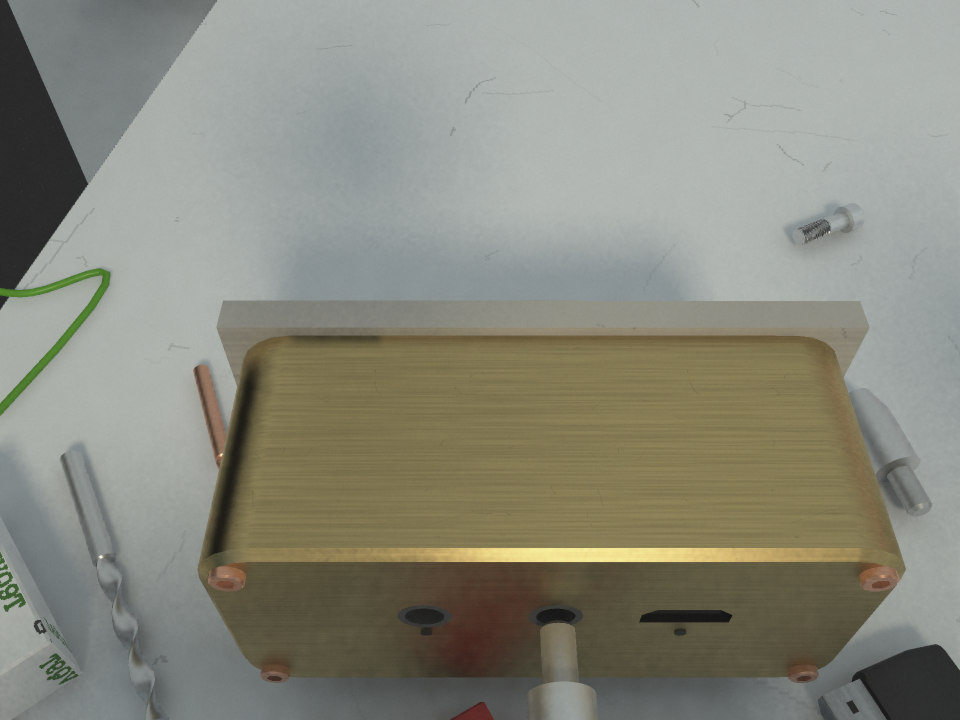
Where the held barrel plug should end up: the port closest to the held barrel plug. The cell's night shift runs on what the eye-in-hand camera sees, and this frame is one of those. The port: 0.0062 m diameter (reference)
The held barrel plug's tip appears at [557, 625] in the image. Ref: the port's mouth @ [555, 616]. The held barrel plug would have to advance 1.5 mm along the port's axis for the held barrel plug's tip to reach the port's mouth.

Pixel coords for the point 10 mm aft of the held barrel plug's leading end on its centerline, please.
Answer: [561, 688]
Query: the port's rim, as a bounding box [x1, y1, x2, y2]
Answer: [536, 608, 575, 624]
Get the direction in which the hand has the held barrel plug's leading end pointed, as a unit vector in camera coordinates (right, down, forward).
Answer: [0.00, -0.74, 0.67]
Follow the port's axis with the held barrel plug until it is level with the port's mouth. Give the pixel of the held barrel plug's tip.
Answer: [556, 616]
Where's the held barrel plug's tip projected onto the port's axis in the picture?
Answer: [556, 625]
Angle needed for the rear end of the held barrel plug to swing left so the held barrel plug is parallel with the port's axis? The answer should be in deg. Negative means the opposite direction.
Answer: 0
